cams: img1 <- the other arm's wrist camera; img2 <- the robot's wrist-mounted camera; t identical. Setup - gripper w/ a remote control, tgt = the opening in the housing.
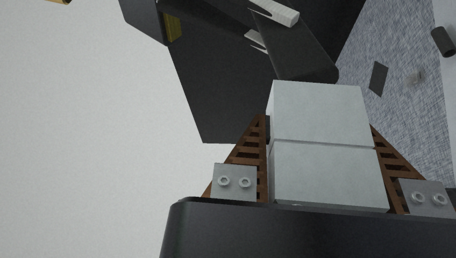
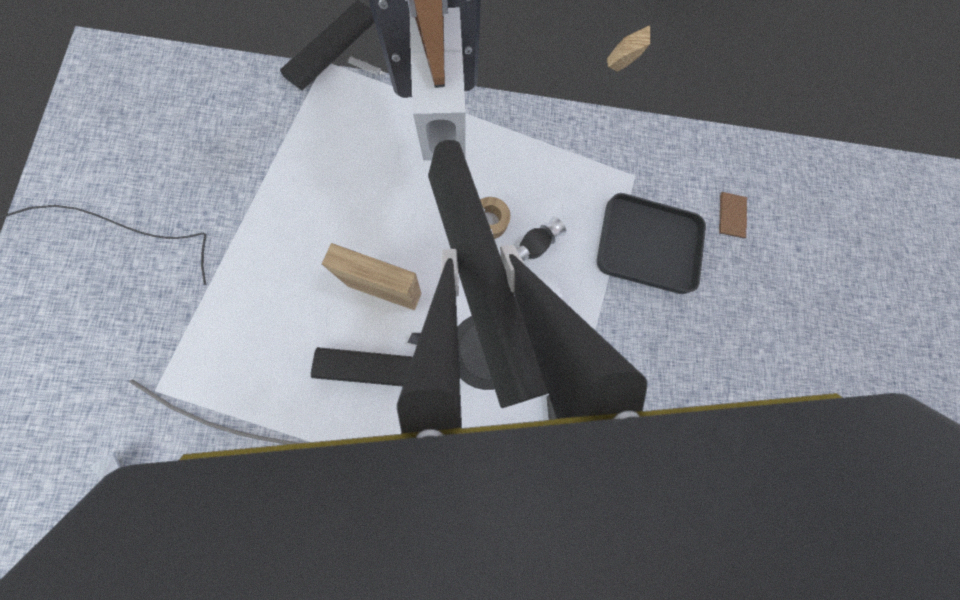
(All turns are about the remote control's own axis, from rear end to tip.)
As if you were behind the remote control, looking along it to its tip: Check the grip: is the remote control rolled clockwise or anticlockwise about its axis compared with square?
clockwise

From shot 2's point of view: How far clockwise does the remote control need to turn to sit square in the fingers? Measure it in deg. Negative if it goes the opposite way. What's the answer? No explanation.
-17

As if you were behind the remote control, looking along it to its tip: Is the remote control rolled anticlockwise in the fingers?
no

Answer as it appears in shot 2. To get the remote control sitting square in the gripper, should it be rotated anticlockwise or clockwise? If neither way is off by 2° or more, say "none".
anticlockwise

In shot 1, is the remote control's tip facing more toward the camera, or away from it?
toward
